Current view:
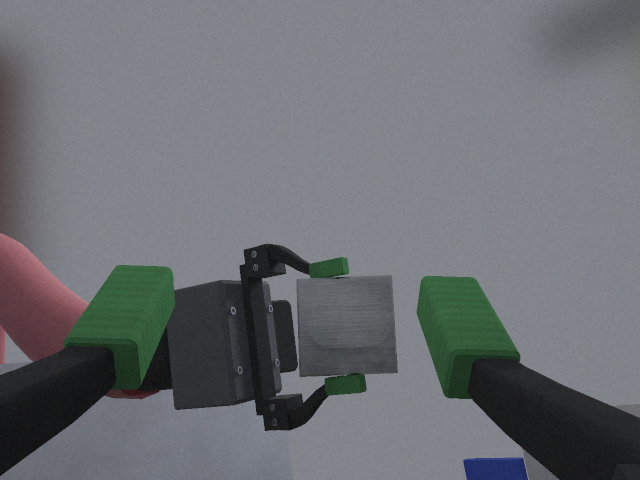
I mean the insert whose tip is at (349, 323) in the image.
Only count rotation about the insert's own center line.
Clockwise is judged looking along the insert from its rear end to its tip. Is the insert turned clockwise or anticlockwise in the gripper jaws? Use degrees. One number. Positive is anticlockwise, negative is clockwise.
5.7
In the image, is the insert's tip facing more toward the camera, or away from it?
toward
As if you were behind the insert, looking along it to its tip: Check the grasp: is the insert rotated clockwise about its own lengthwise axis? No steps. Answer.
no
